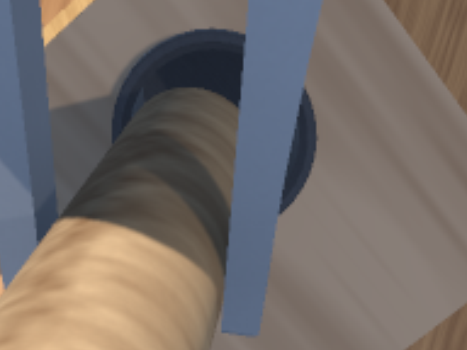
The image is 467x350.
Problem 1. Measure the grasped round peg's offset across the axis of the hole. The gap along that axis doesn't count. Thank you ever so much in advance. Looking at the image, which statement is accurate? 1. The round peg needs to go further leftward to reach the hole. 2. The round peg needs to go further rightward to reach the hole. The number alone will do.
2
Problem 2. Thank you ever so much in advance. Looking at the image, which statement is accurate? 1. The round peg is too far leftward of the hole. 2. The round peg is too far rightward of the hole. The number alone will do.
1
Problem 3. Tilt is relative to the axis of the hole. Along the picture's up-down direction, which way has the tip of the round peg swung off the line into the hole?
Upward
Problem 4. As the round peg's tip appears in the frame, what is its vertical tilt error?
Tip tilted up
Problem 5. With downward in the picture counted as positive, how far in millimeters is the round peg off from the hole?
+1.5 mm
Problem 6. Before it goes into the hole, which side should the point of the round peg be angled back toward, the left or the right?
It should be angled back toward the left.
